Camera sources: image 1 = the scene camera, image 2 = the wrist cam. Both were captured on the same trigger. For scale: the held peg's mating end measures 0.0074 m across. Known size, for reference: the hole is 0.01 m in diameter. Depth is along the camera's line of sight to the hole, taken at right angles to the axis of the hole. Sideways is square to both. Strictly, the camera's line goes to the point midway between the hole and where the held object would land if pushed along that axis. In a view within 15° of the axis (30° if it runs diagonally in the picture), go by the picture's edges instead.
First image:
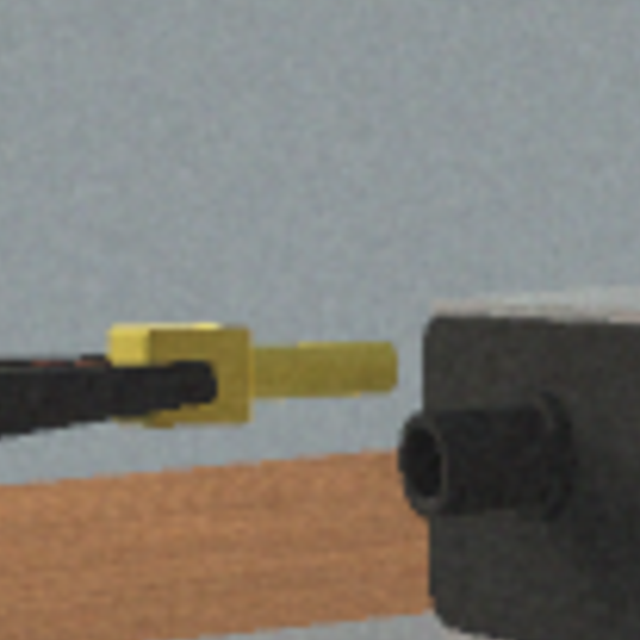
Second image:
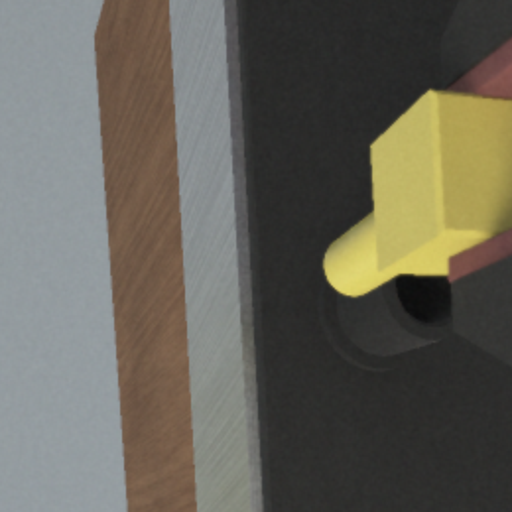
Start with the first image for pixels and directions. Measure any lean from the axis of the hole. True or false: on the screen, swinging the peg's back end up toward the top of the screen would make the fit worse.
True
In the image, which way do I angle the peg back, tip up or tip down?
Tip up
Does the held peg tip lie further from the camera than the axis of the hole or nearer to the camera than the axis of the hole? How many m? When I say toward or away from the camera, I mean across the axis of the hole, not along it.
nearer, 0.0021 m
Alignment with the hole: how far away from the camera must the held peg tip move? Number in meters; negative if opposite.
0.0021
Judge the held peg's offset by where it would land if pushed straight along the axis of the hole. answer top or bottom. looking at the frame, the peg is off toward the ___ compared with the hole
top
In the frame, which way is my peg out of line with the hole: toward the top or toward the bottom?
top
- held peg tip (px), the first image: (386, 367)
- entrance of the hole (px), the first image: (422, 465)
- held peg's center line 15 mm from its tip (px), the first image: (287, 371)
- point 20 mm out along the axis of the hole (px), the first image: (290, 476)
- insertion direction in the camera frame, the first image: [0.92, -0.11, 0.37]
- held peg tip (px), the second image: (352, 266)
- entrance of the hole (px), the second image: (431, 285)
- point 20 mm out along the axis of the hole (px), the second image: (509, 251)
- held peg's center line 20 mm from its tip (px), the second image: (417, 222)
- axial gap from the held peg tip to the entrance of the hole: 0.0054 m
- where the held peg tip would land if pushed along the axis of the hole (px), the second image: (336, 275)
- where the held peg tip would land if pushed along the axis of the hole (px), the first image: (421, 364)
